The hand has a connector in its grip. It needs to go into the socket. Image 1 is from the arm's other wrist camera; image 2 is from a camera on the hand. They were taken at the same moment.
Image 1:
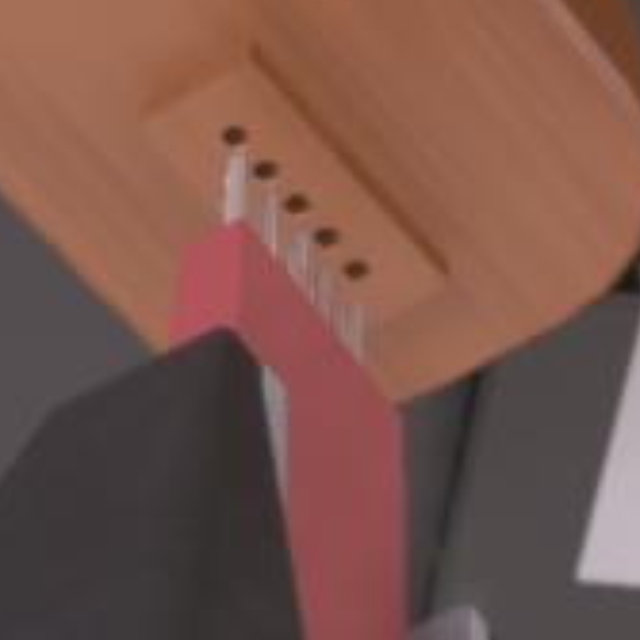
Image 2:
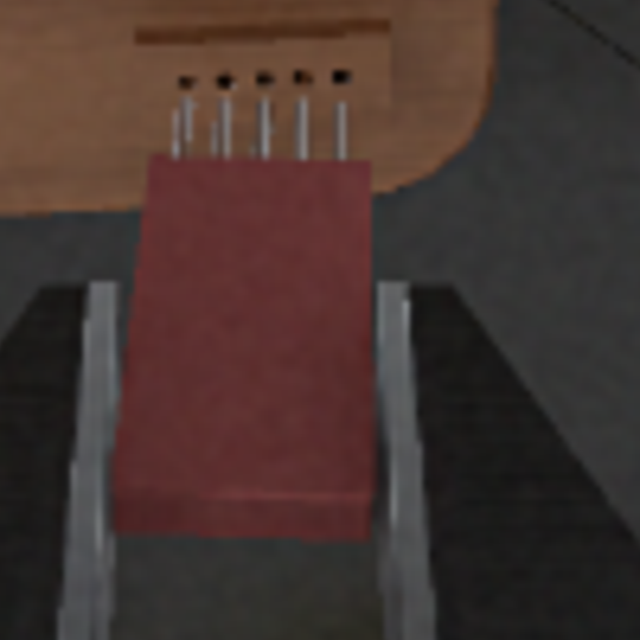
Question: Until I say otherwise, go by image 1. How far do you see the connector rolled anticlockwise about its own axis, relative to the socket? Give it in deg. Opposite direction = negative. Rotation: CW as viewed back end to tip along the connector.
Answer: -3.2
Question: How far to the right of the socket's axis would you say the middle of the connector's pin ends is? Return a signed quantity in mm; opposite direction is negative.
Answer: 0.0
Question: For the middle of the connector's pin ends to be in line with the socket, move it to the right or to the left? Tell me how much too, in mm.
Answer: 0.0 mm
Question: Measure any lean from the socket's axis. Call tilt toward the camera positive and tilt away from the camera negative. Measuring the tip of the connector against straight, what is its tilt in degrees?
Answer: -1.9°
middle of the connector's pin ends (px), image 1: (296, 238)
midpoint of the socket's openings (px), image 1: (296, 206)
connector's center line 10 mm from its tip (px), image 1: (291, 366)
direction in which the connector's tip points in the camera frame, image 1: [0.02, -0.55, 0.83]
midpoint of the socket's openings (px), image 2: (264, 81)
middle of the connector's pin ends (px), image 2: (264, 105)
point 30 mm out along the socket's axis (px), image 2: (267, 409)
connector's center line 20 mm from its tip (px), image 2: (252, 316)
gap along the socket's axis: 2.6 mm
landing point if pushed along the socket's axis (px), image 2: (263, 81)
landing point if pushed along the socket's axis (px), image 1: (295, 206)
